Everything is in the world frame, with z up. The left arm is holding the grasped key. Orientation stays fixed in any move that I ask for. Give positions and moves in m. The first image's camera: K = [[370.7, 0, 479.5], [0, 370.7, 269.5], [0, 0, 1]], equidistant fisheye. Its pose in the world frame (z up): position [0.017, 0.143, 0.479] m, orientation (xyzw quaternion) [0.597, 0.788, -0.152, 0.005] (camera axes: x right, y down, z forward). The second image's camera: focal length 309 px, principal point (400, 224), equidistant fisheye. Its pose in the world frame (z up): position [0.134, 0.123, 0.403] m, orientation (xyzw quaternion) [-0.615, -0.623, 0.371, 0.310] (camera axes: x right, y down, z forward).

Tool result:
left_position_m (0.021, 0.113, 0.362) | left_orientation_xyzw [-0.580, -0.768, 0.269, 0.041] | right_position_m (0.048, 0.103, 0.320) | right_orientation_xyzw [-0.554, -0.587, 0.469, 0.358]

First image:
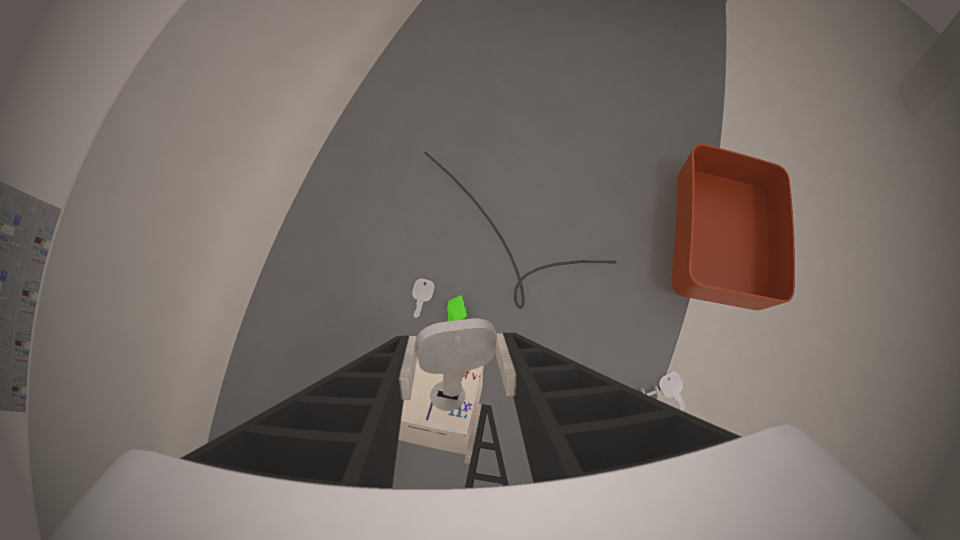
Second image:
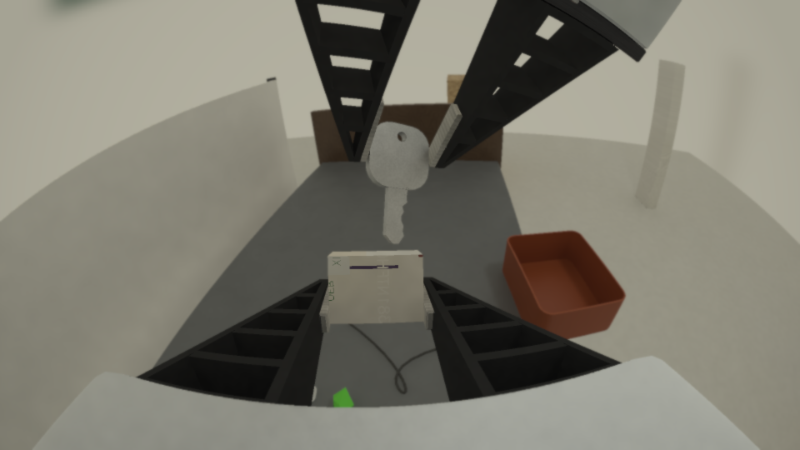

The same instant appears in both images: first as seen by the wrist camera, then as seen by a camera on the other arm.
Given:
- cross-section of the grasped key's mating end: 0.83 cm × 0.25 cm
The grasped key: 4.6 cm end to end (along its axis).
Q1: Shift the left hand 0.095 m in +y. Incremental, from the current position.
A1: (0.000, 0.095, 0.000)

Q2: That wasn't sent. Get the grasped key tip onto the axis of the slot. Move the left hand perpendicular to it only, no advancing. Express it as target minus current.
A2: (0.000, -0.002, 0.000)
